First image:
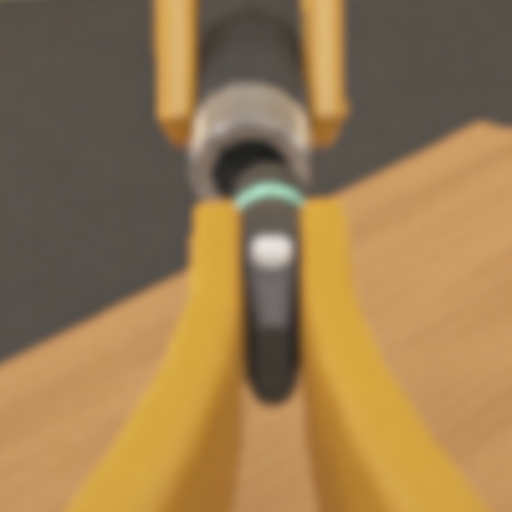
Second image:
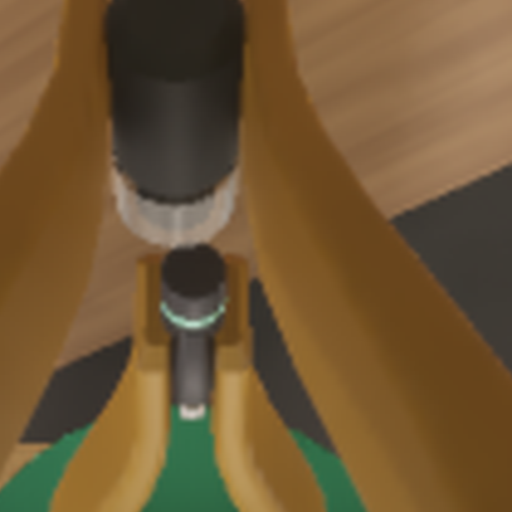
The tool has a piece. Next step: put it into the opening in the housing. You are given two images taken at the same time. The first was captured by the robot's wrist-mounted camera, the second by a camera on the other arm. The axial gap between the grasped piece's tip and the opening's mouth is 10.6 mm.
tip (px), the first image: (270, 196)
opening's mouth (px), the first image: (251, 174)
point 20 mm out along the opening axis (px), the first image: (250, 274)
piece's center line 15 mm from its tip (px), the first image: (271, 276)
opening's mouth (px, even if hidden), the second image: (175, 195)
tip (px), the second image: (193, 270)
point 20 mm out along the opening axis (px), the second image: (175, 283)
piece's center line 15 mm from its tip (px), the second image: (192, 329)
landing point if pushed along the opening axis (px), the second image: (194, 222)
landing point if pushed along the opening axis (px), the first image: (270, 147)
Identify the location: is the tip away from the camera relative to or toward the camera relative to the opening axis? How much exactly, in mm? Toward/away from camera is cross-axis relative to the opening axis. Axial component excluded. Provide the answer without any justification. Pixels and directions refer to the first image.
2.9 mm toward
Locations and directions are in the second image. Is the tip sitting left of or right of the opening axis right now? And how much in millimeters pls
1.9 mm right
